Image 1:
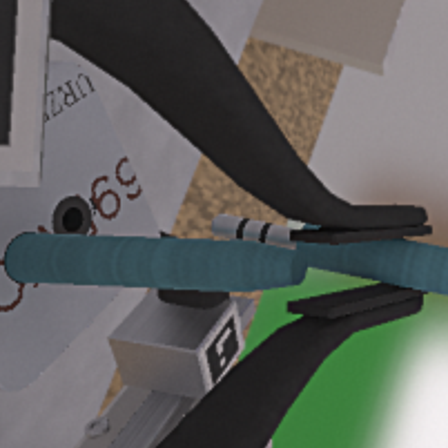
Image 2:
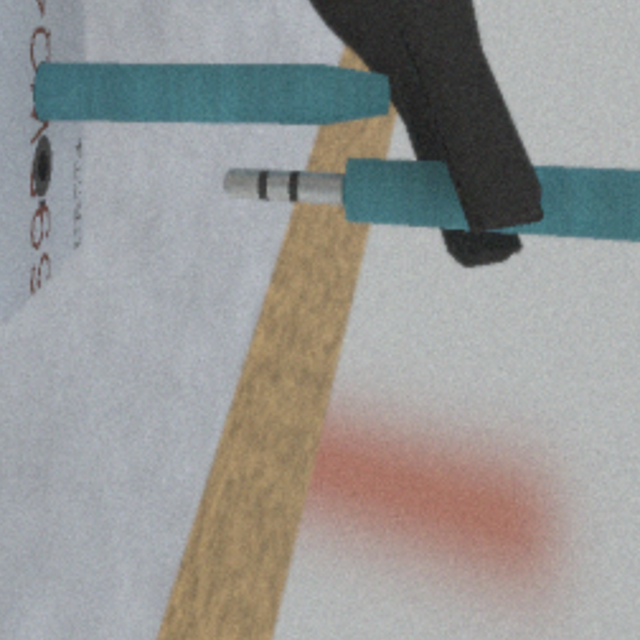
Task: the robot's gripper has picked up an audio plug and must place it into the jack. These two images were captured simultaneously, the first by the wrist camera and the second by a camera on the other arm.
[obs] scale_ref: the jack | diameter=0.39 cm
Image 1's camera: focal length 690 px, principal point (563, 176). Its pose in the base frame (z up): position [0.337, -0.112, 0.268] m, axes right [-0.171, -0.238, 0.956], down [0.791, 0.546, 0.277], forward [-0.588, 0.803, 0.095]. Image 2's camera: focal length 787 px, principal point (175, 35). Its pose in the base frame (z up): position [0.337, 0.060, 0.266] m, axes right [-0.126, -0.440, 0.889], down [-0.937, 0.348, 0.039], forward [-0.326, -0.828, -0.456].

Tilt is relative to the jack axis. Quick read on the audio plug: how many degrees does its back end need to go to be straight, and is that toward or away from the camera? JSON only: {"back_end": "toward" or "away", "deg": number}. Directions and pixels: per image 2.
{"back_end": "away", "deg": 12}
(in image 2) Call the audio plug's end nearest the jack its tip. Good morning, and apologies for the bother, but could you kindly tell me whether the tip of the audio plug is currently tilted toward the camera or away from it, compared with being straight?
Away
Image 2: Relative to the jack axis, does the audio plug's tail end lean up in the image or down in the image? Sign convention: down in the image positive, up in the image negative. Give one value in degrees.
2
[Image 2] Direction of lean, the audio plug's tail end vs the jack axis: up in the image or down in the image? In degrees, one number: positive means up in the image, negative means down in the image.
-2
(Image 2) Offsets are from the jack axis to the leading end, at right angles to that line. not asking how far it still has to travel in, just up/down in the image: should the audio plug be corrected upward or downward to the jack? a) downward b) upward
b
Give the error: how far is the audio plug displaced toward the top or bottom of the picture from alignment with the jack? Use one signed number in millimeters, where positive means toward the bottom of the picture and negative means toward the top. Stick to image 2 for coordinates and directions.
+1.4 mm
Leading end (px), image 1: (215, 224)
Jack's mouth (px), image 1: (72, 219)
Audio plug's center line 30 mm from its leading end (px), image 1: (409, 263)
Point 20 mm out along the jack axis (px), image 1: (193, 223)
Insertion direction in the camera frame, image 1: [-0.99, -0.02, 0.12]
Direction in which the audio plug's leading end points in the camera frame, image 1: [-0.98, -0.20, 0.02]
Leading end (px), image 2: (226, 182)
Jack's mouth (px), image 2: (42, 166)
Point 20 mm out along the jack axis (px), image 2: (206, 169)
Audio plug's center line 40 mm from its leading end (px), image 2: (613, 204)
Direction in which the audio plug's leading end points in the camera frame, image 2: [-0.94, 0.01, 0.33]
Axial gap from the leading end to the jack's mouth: 22.4 mm
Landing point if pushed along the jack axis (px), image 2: (40, 178)
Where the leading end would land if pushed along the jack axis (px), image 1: (80, 219)
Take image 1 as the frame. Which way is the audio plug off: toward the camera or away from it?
Away from the camera, 1.6 mm.
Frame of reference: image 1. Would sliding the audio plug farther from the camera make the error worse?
Yes
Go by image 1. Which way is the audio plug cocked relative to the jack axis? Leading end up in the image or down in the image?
Up
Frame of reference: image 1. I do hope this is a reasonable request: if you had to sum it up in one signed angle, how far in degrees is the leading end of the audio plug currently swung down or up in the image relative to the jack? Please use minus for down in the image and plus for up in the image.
+10°
